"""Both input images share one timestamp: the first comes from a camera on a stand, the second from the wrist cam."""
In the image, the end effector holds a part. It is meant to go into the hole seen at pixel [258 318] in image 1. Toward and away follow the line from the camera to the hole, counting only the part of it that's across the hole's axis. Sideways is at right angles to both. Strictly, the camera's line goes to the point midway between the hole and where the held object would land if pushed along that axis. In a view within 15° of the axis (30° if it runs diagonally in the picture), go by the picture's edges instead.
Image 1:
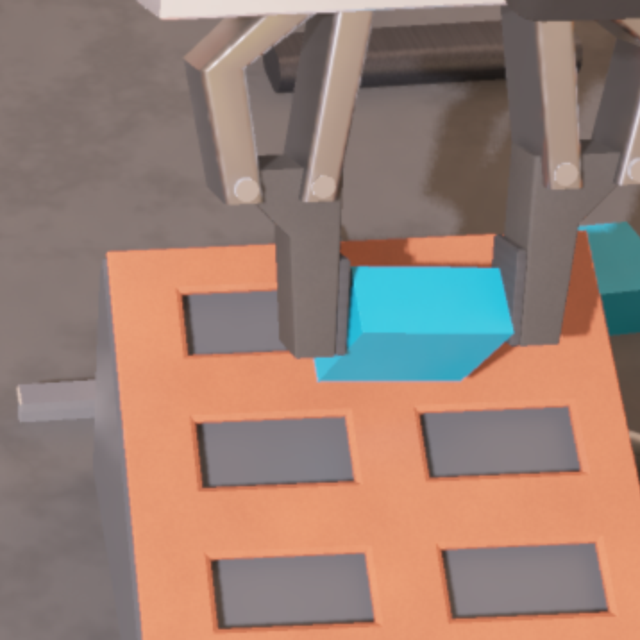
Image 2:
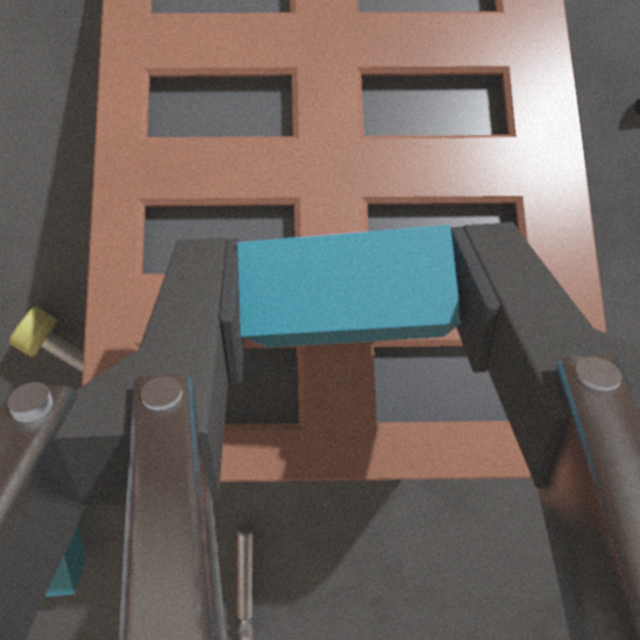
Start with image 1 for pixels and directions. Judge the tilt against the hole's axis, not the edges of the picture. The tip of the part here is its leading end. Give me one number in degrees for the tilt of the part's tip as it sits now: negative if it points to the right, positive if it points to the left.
+8.9°

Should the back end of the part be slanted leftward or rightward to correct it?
It should be slanted leftward.

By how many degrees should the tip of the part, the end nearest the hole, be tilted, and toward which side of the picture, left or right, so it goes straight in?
8.9° to the right

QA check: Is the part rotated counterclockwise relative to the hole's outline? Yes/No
Yes

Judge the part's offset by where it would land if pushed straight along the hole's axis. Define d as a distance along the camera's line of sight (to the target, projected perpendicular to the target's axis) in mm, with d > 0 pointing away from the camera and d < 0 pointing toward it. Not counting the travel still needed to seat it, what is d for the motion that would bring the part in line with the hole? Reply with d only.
2

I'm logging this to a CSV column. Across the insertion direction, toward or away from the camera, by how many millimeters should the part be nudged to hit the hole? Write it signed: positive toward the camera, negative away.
-2

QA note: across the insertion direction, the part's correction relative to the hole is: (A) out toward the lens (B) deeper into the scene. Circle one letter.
B

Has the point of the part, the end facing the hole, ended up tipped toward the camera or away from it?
Toward the camera

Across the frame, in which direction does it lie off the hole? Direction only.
right
